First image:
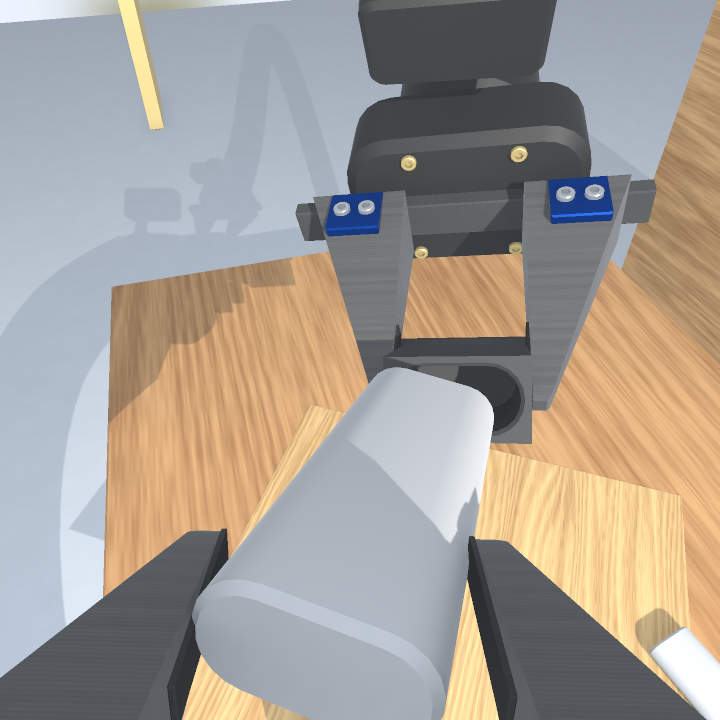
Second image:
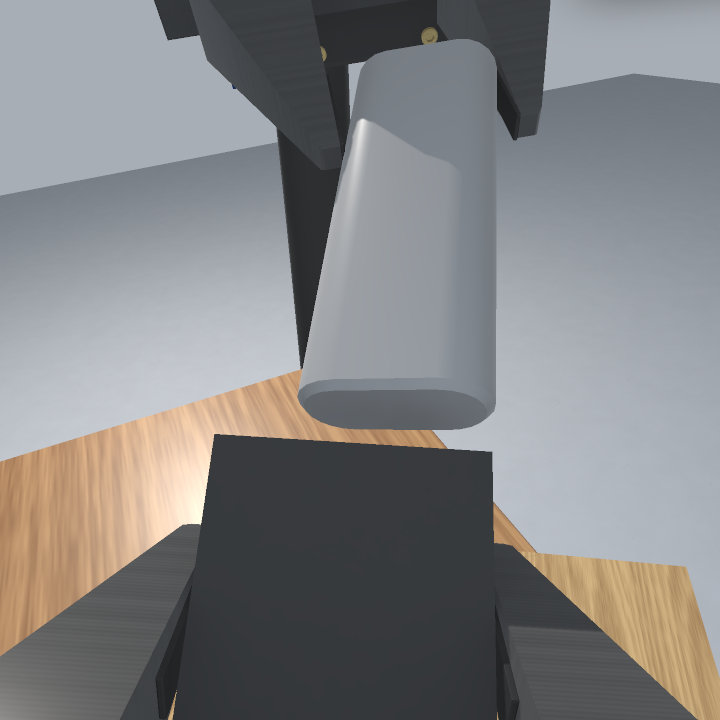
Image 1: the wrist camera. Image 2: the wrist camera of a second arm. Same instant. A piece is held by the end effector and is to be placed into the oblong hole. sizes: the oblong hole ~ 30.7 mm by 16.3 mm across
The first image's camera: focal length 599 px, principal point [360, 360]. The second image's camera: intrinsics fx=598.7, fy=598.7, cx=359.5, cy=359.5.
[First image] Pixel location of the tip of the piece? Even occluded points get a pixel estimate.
[429, 406]
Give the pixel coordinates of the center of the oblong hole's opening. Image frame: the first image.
[456, 399]
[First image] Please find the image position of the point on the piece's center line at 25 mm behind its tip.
[409, 451]
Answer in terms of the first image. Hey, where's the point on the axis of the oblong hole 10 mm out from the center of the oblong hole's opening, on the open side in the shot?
[453, 407]
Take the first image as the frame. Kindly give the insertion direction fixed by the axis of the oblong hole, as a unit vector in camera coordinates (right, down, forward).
[0.22, -0.11, 0.97]
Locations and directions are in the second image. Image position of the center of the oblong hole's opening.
[352, 458]
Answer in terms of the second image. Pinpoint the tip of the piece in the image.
[392, 411]
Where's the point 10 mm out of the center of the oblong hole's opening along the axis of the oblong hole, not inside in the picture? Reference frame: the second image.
[356, 392]
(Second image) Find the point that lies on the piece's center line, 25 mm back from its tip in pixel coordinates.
[406, 279]
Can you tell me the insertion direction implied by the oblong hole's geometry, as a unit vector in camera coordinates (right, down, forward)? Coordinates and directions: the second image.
[-0.06, 0.94, -0.35]
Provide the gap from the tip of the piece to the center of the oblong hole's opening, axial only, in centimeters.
0.75
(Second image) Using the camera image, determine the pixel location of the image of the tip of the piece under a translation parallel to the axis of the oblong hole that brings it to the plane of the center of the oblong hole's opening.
[390, 461]
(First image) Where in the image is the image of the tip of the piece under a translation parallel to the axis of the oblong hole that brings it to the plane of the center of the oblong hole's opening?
[433, 400]
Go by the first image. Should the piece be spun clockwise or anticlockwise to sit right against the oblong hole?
anticlockwise
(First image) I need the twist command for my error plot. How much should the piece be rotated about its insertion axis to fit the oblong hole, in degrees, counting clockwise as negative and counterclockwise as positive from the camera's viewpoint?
16°
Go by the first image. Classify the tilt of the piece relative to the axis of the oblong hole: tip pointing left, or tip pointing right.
Right
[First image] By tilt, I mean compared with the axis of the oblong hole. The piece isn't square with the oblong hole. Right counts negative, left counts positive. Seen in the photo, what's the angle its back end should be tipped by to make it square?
-3°
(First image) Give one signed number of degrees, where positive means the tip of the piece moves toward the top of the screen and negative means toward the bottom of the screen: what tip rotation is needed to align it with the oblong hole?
-10
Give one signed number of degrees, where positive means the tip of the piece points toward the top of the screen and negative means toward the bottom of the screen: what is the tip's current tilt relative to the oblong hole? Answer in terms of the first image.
10
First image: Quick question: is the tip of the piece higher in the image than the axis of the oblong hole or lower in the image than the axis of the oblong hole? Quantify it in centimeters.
0.04 cm lower
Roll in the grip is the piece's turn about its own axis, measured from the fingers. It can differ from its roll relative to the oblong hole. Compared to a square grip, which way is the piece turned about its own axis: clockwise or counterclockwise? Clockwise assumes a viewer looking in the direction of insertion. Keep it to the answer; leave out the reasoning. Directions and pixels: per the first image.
Clockwise
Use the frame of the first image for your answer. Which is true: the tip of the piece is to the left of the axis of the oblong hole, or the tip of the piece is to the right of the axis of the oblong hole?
Left
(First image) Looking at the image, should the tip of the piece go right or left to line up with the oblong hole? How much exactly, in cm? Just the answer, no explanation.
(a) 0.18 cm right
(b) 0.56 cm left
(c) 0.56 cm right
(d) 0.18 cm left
c
